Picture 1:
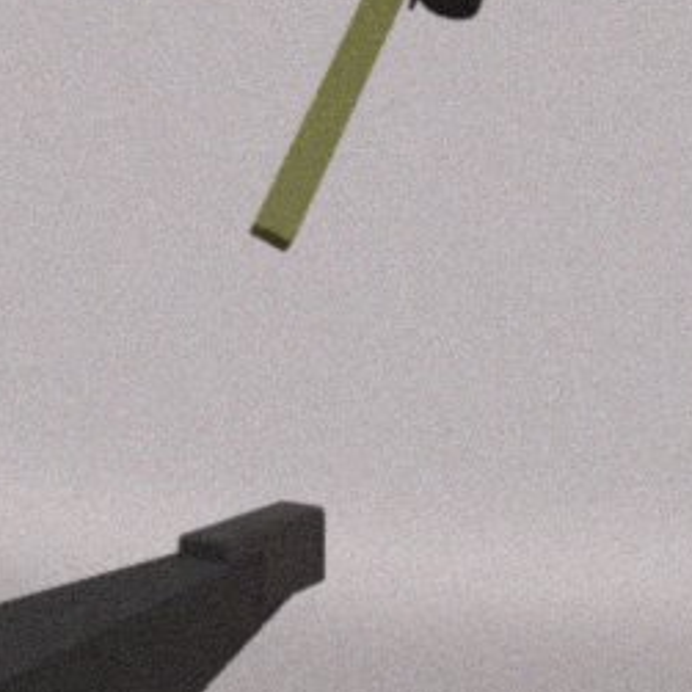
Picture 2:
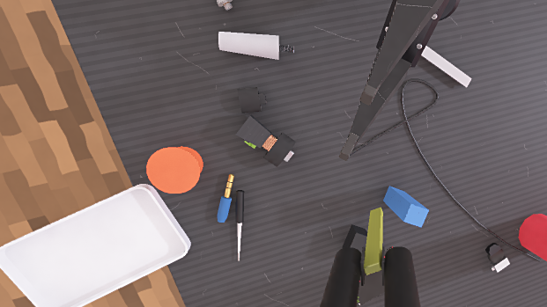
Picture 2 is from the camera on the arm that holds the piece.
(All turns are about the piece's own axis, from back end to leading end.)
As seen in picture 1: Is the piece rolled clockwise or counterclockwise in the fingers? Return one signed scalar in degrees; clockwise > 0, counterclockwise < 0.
18
